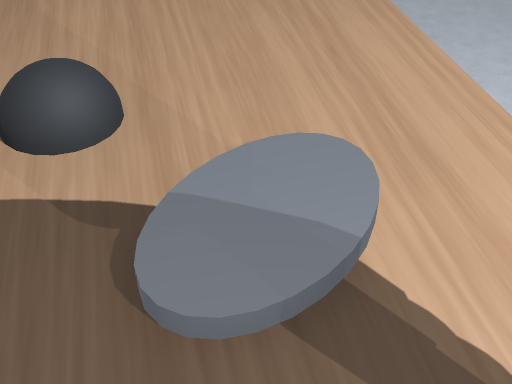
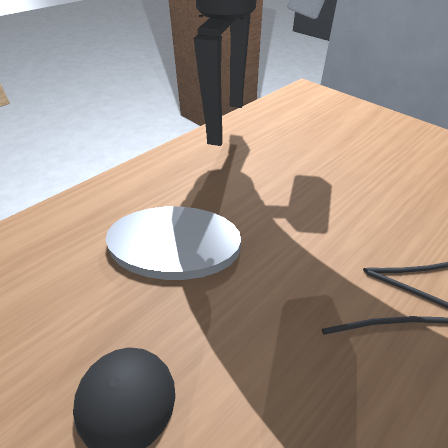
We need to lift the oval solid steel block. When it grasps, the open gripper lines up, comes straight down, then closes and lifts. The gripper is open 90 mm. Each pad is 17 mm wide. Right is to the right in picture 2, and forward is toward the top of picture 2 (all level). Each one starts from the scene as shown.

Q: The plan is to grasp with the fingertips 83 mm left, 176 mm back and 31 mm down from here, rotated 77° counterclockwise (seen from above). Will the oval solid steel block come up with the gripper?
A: No.

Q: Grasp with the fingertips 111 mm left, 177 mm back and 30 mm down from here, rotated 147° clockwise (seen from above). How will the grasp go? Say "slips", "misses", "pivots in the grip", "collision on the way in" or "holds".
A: slips

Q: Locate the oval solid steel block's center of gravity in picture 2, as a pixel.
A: (173, 240)
